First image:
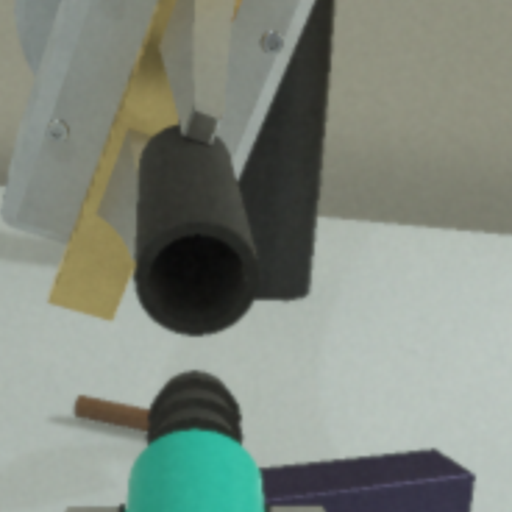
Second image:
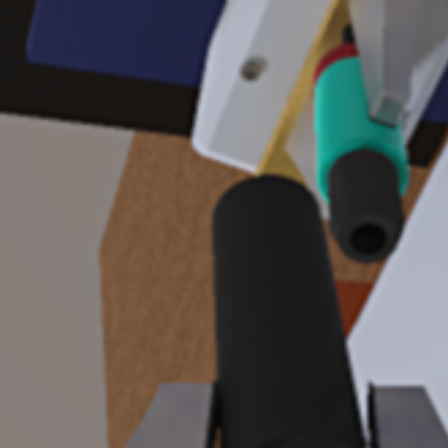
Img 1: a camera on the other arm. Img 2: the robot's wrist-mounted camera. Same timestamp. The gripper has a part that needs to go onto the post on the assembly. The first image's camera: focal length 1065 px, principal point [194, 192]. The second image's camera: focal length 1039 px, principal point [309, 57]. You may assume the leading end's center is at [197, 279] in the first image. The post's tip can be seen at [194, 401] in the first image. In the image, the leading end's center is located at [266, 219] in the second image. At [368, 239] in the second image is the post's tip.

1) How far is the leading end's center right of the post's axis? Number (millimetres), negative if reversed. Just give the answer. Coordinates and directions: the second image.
-15.8
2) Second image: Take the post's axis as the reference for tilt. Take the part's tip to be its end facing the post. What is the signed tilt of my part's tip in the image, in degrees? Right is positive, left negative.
-5.6°
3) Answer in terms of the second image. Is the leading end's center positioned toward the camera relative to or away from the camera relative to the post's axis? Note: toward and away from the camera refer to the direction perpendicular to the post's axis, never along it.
toward
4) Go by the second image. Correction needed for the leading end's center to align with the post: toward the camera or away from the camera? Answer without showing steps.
away
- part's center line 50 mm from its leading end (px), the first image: [185, 171]
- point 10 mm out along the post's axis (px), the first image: [194, 361]
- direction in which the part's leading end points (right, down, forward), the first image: [0.04, 0.31, -0.95]
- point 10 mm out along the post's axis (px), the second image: [372, 279]
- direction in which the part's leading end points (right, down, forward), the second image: [-0.10, -0.44, 0.89]
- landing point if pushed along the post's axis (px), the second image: [267, 208]
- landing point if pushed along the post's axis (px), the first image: [197, 290]
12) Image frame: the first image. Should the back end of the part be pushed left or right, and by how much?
Right, 2.3°
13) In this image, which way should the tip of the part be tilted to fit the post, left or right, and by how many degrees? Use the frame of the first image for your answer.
Left, 2.3 degrees
